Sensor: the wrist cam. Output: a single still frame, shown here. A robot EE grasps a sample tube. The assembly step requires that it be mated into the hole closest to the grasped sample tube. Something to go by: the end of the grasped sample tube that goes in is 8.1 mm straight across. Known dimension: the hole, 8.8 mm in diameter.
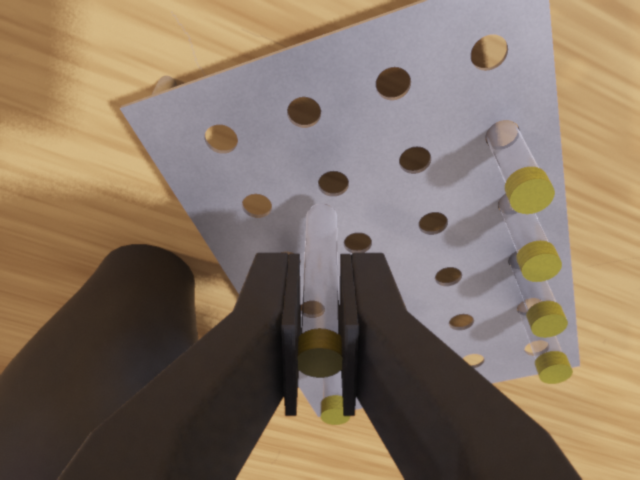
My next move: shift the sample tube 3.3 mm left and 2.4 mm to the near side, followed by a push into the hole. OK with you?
Not yet. That move goes the wrong way. Move the sample tube 3.3 mm right and 2.4 mm to the near side. Then slide it straight in.
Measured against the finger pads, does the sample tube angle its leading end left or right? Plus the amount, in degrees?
right, 1°
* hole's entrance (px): (333, 183)
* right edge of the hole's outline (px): (349, 183)
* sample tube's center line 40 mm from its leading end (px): (320, 330)
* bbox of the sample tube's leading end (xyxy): [308, 203, 335, 225]
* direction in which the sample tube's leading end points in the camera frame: [0.01, -0.65, 0.76]
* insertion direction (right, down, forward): [0.00, -0.65, 0.76]
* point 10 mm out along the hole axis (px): (334, 205)
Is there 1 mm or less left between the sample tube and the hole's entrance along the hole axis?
no
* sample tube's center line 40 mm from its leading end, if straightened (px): (321, 330)
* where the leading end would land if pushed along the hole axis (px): (321, 191)
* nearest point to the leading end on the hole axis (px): (334, 207)
